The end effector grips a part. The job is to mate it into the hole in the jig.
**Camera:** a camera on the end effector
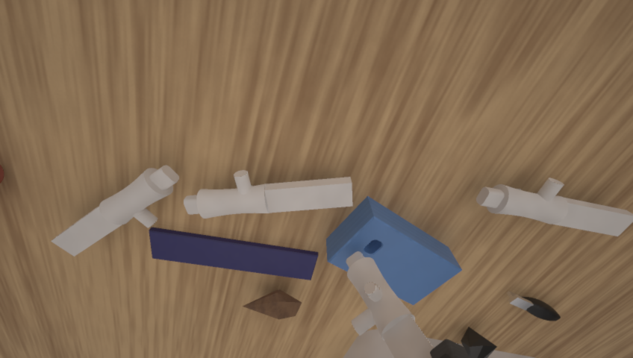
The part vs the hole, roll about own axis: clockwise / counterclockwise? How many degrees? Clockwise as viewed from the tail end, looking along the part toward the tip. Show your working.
Across its tip, its midline runs from (347, 263) to (361, 253)
Matched to the hole, that would run from (349, 264) to (359, 251)
So it's rolled about 23° clockwise
=> Clockwise, 23°
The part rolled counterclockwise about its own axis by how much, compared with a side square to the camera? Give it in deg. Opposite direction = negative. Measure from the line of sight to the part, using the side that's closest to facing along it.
5
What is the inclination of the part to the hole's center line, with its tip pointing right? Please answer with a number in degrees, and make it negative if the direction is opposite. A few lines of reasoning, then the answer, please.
Tip at (354, 258)
30 mm back along its center line: (388, 313)
If it were straight, that would be at (364, 320)
The difference has a component of 25.3 px right
At about 2.76 px/mm, that's 25.3 / 2.76 = 9.2 mm
Its tail end leans asin(9.2 / 30) = 18° that way, so its tip points left
=> -18
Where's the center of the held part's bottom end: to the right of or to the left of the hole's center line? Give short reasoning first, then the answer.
Tip at (354, 258), hole at (373, 247)
Gap along the axis ≈ 3.7 mm
Pushed straight in, it lands at (353, 252)
Its miss has a component of 20.4 px left
Scale that way ≈ 2.14 px/mm
Offset = 20.4 / 2.14 = 9.5 mm
=> Left
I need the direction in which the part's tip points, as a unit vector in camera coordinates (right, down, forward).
[-0.31, -0.42, 0.86]
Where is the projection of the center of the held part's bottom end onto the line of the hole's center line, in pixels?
(374, 253)
